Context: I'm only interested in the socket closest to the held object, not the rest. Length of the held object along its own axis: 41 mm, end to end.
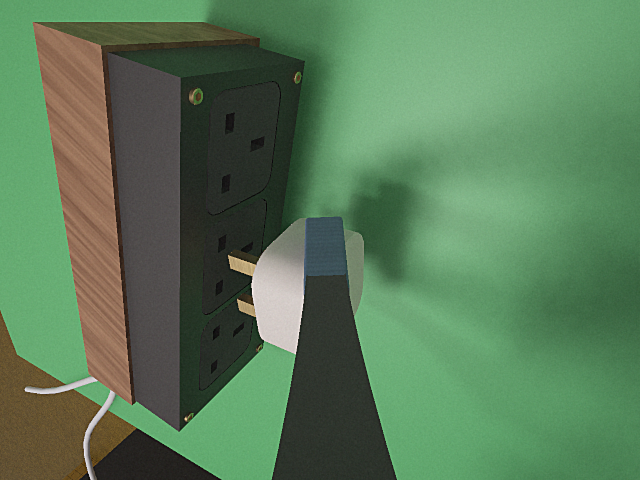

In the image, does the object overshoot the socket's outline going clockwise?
No.

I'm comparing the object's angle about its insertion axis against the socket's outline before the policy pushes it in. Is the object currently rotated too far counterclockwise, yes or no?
Yes.

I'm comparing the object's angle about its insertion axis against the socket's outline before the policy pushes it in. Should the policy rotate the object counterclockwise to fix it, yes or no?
No.

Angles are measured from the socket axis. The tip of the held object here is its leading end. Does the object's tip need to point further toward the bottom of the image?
No

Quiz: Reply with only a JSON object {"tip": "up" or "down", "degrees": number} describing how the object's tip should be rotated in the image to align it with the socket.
{"tip": "up", "degrees": 6}

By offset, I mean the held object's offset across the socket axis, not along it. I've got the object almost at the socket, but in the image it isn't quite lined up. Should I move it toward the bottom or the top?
top

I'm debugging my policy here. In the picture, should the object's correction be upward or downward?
Upward

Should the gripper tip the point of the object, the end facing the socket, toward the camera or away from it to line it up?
Toward the camera

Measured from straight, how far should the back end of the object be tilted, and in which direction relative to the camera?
6°, away from the camera

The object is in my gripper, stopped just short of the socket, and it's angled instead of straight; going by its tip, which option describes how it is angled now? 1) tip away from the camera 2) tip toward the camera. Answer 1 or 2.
1

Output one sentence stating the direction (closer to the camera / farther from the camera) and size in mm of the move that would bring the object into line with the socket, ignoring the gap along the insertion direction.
Move it 3 mm farther from the camera.

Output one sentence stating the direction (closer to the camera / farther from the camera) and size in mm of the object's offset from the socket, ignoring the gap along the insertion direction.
The object is 3 mm closer to the camera.
